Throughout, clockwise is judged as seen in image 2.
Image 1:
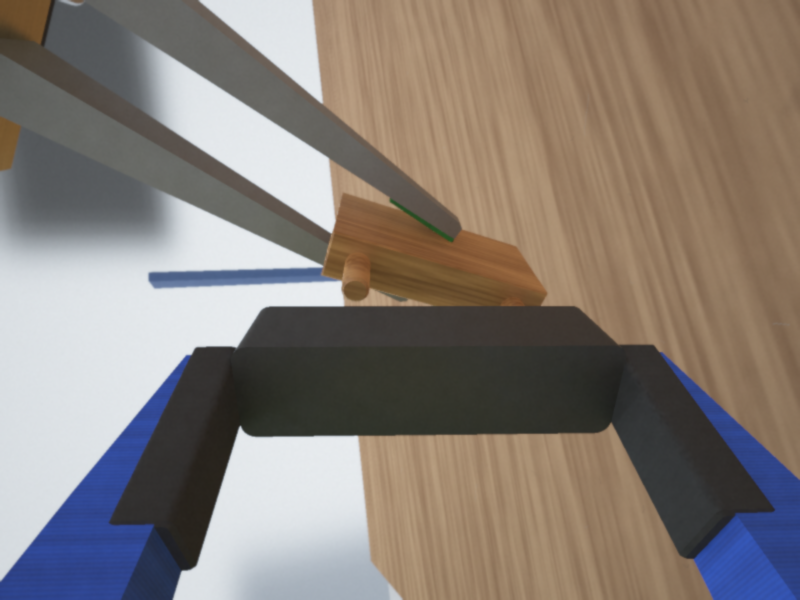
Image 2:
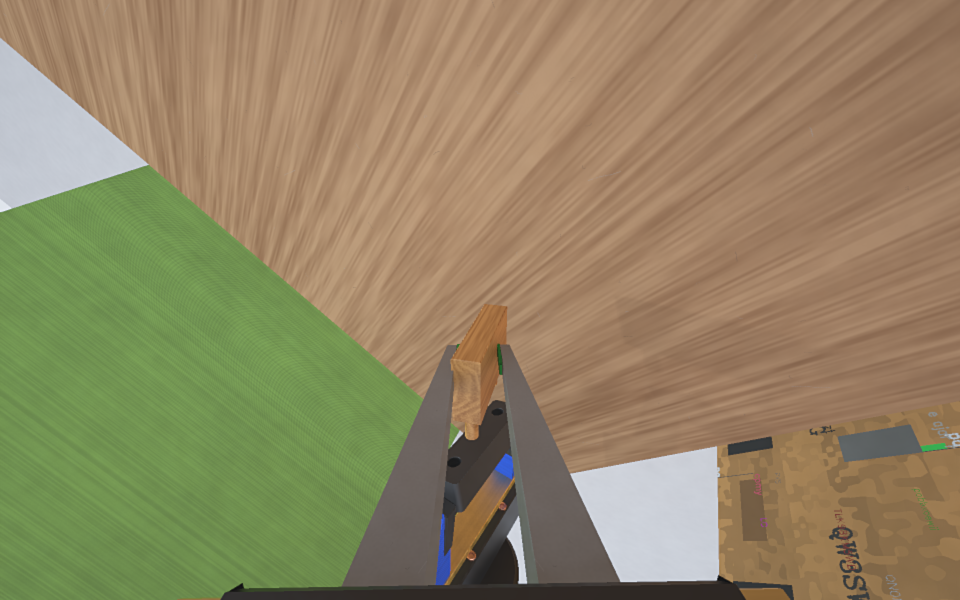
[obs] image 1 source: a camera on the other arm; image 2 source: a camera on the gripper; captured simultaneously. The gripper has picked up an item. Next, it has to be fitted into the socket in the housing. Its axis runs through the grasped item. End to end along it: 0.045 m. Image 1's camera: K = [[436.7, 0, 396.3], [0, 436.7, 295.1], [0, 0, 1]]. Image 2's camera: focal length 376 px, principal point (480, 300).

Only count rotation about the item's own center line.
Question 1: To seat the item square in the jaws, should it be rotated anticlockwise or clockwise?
anticlockwise

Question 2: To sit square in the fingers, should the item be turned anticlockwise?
yes

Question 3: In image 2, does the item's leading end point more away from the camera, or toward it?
away
